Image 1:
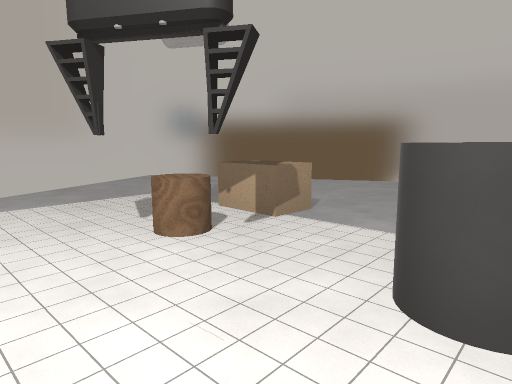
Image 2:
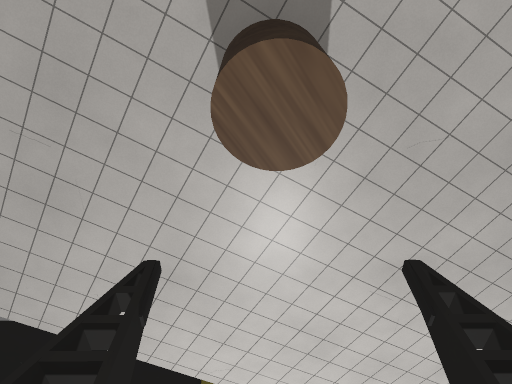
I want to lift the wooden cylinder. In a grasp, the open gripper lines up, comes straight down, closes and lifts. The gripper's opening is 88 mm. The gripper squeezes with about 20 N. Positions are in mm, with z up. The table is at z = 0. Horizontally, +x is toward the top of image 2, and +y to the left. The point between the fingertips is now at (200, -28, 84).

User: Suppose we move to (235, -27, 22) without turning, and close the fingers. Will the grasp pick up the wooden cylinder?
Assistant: Yes

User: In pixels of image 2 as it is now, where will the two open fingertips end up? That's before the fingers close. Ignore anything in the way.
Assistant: (178, 111) and (370, 111)

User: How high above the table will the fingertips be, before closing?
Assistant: 22 mm

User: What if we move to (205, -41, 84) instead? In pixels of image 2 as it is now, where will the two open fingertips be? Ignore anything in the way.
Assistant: (195, 253) and (442, 253)

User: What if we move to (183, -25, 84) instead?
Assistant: (158, 296) and (385, 296)

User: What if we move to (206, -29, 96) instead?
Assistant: (153, 277) and (423, 277)

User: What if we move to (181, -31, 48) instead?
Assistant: (189, 240) and (375, 240)
